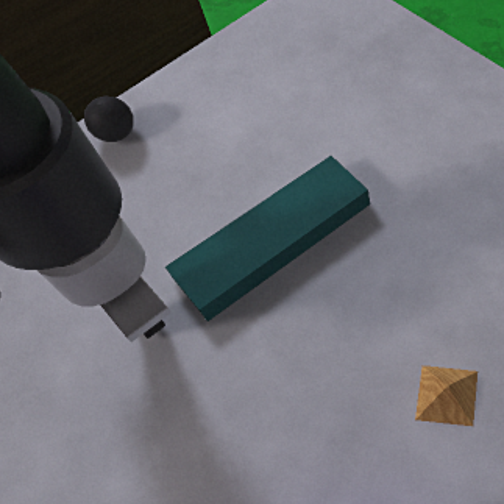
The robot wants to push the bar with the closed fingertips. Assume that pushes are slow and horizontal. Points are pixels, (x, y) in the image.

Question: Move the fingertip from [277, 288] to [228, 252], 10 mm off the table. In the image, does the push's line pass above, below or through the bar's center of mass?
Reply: Below it

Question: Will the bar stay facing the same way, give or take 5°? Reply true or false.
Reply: false
